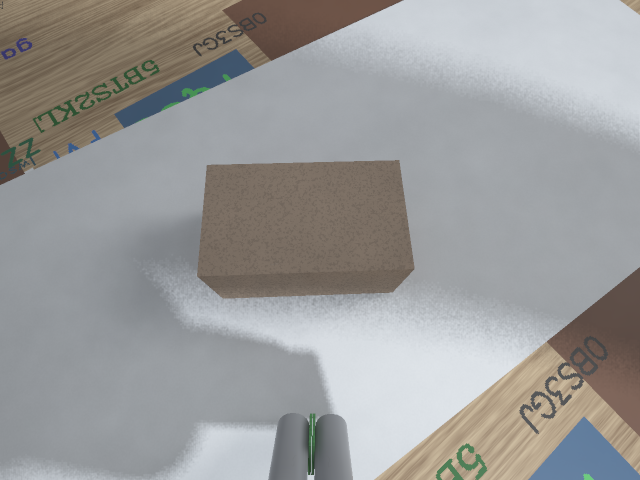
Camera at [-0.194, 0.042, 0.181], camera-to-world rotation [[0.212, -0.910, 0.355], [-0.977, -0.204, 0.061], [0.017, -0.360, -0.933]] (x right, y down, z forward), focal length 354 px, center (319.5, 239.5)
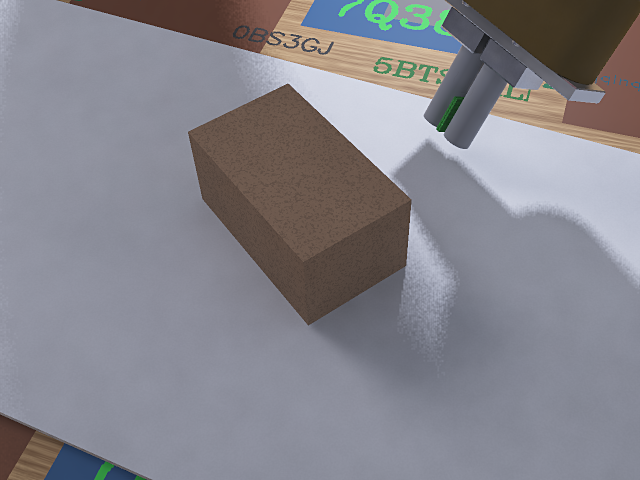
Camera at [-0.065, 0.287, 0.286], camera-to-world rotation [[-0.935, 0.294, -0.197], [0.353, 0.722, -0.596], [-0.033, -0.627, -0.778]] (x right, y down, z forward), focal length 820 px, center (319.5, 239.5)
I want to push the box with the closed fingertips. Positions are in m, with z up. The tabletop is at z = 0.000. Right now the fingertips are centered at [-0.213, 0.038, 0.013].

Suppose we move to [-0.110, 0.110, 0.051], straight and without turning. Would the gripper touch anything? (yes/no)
yes

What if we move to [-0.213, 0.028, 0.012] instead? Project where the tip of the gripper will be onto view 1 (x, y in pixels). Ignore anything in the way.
[334, 431]
